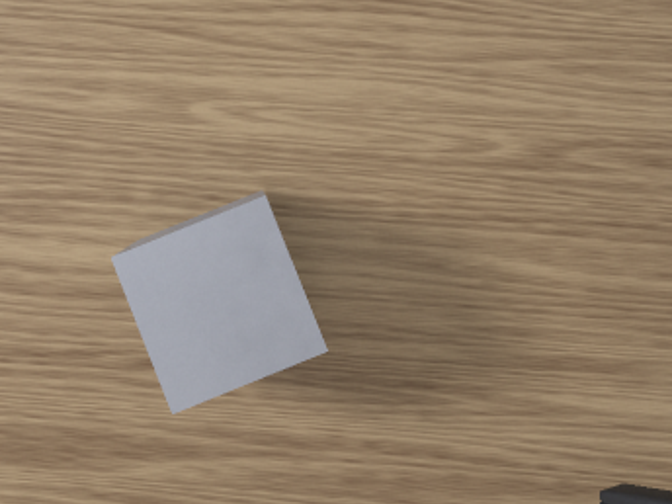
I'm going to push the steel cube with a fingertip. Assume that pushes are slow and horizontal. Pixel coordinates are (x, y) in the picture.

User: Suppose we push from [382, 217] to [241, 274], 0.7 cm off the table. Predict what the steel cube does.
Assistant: It slides along with almost no turn.
